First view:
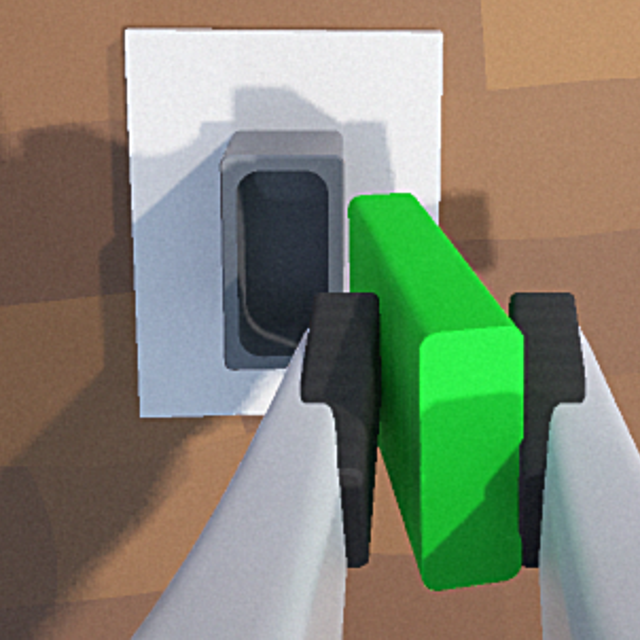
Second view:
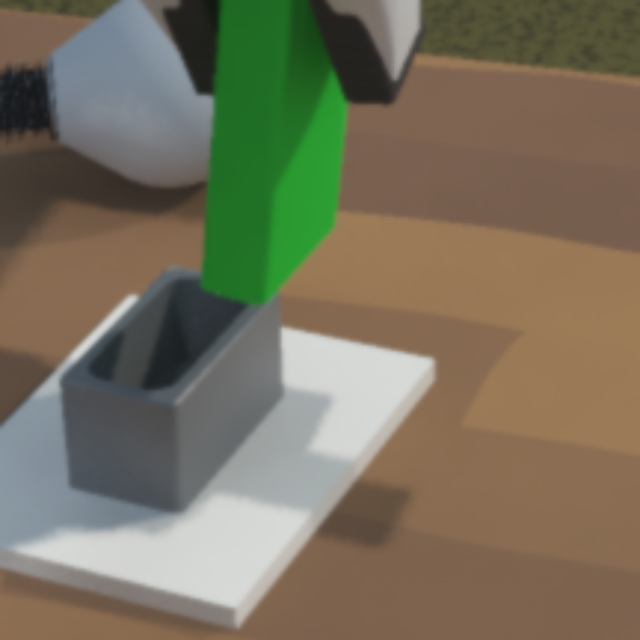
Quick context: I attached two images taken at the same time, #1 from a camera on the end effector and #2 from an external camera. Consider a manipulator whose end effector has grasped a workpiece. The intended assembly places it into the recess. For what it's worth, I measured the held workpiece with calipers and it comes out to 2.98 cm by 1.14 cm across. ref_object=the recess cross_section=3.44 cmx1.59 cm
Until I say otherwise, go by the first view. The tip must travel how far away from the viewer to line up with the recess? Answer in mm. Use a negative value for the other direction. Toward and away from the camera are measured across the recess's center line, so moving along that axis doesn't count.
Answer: 2.6

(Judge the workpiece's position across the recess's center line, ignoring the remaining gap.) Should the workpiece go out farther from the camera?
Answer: Yes

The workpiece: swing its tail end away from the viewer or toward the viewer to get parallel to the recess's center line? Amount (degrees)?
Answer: 1.5° away

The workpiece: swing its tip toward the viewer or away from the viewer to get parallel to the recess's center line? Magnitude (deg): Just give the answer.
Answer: 1.5° toward

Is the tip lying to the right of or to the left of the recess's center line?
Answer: right

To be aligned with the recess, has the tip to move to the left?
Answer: yes

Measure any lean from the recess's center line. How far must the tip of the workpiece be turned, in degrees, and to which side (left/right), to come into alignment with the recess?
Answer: 6.4 degrees, right

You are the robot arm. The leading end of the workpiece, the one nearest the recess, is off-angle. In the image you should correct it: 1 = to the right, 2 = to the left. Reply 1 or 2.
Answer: 1

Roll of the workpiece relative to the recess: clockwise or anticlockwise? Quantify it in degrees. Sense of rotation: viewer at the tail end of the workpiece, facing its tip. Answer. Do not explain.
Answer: 1.4° anticlockwise
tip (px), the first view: (384, 282)
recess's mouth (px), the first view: (283, 265)
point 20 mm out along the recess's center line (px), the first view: (277, 307)
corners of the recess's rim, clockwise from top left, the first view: (235, 170), (328, 170), (328, 354), (239, 357)
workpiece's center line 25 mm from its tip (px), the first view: (413, 340)
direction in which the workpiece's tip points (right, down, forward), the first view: [-0.22, -0.17, 0.96]
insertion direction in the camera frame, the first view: [-0.11, -0.20, 0.97]
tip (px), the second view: (268, 254)
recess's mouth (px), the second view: (171, 332)
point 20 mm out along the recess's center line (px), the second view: (164, 223)
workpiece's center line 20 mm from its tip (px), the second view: (278, 143)
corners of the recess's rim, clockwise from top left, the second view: (176, 273), (261, 291), (166, 394), (78, 374)
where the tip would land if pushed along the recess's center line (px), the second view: (272, 345)
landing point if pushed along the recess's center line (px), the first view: (380, 250)

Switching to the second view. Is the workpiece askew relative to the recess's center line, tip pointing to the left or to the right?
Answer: left

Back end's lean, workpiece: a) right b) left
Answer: a
